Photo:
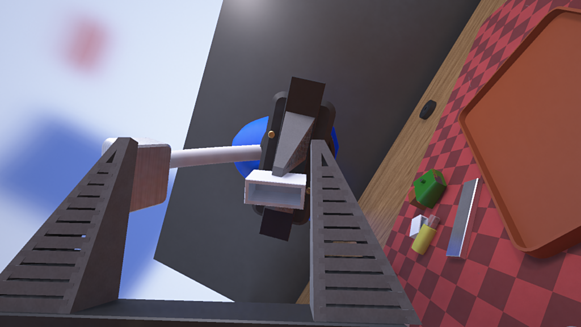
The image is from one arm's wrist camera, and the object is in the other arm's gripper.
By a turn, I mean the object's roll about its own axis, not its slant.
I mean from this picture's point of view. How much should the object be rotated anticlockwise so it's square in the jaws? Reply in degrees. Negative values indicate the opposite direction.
-8
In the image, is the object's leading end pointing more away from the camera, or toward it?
Toward
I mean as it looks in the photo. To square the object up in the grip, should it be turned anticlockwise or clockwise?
Clockwise
